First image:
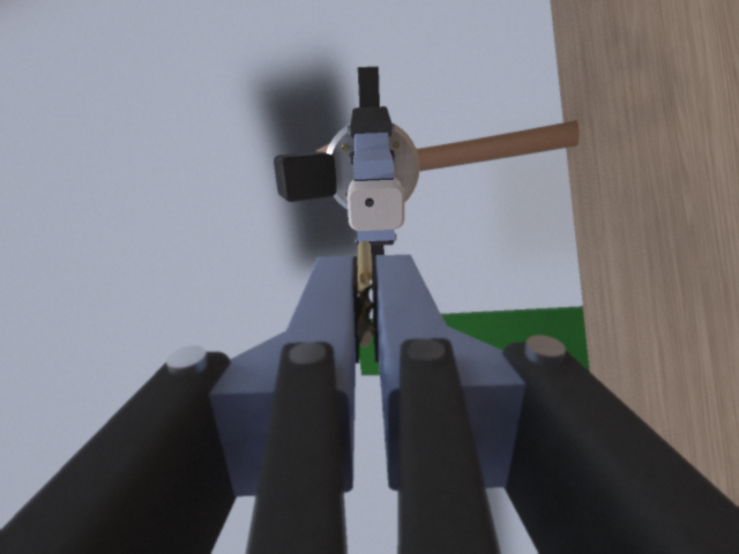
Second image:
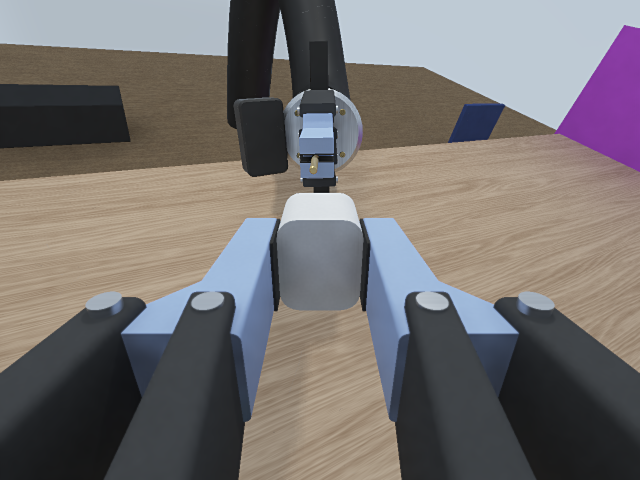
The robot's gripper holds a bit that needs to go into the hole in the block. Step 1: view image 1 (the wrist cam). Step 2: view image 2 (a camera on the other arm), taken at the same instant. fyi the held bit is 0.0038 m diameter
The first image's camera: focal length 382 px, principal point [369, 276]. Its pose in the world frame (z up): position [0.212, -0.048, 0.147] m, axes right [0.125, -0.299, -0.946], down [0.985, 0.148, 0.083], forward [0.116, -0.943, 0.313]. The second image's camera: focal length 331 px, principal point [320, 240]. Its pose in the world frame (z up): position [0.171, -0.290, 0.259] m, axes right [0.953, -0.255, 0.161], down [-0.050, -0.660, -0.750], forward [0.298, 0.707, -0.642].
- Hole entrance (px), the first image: [369, 202]
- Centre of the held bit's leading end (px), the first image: [364, 245]
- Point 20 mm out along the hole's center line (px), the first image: [369, 213]
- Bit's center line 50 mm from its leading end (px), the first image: [366, 336]
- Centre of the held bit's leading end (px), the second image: [313, 170]
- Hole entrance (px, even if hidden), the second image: [310, 222]
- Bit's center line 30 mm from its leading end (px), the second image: [315, 158]
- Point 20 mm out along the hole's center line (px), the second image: [311, 201]
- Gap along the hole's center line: 59 mm
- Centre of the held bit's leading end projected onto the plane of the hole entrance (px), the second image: [309, 216]
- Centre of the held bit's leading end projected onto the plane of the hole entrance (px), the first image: [365, 202]
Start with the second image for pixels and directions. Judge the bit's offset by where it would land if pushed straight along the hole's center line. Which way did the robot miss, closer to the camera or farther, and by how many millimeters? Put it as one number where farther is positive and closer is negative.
-2 mm
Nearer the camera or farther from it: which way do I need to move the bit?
Farther from it.
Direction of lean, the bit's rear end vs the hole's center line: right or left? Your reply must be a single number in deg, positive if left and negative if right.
-1
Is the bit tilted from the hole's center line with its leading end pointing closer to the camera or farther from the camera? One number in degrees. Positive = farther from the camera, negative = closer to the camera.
-1
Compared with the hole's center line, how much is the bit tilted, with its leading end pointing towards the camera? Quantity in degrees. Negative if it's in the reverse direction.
1
